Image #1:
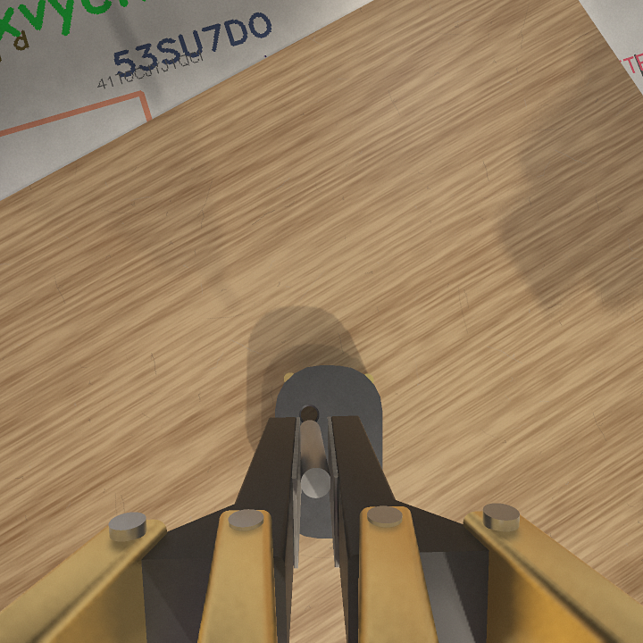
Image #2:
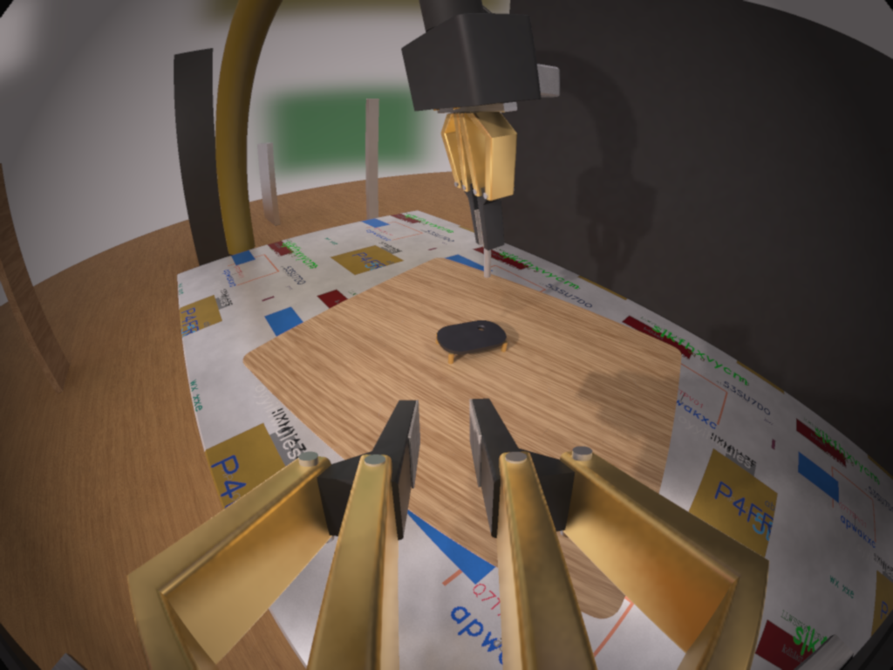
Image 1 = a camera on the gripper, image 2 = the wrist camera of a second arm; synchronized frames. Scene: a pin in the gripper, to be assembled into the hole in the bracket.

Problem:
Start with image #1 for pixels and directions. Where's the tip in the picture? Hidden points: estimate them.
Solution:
[309, 430]
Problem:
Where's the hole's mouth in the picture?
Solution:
[309, 414]
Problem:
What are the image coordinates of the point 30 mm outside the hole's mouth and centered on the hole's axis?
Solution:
[309, 421]
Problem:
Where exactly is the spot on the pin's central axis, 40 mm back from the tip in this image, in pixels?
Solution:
[315, 474]
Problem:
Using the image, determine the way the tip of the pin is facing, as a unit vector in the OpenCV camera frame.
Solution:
[-0.05, -0.02, 1.00]
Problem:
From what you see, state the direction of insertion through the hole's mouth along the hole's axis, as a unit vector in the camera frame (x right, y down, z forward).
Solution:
[-0.03, 0.11, 0.99]
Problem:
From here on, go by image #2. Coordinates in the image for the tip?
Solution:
[487, 276]
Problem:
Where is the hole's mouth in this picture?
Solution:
[481, 327]
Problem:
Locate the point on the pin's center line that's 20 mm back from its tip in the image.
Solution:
[487, 255]
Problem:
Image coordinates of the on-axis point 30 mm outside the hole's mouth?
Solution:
[484, 300]
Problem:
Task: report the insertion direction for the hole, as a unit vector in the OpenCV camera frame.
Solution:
[-0.06, 0.81, 0.58]
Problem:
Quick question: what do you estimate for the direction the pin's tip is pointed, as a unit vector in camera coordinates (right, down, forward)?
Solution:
[0.05, 0.77, 0.63]
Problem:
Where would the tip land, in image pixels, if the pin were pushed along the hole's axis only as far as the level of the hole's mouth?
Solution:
[480, 327]
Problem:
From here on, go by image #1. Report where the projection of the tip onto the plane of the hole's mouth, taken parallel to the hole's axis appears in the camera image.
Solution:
[308, 416]
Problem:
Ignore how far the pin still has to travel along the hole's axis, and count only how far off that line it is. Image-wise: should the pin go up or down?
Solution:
Up
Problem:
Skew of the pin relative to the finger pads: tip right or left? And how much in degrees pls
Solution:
left, 2 degrees
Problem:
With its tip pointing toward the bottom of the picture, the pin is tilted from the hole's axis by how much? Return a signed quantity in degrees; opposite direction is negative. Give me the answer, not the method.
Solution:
-7
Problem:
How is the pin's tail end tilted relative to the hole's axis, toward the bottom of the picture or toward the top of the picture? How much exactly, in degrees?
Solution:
down, 7 degrees
